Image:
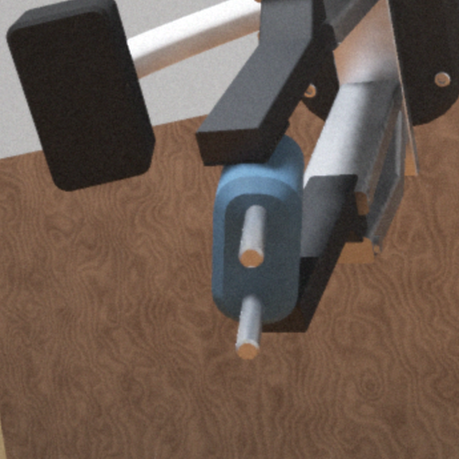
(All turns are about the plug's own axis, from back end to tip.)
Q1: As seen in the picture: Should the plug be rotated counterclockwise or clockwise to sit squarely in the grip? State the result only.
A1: Counterclockwise
